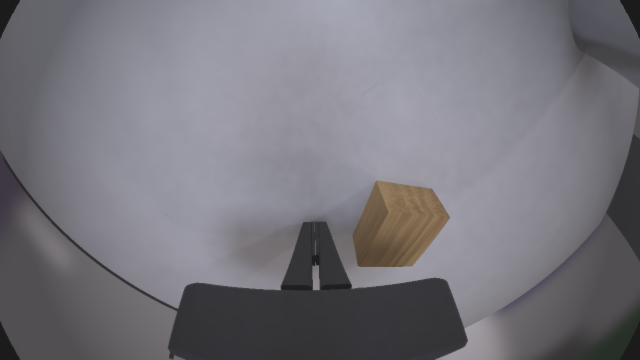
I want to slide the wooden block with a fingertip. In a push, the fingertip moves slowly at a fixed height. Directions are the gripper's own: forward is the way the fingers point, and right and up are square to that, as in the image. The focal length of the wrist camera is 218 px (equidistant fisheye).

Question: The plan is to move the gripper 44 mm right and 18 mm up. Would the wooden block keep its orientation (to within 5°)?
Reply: No.
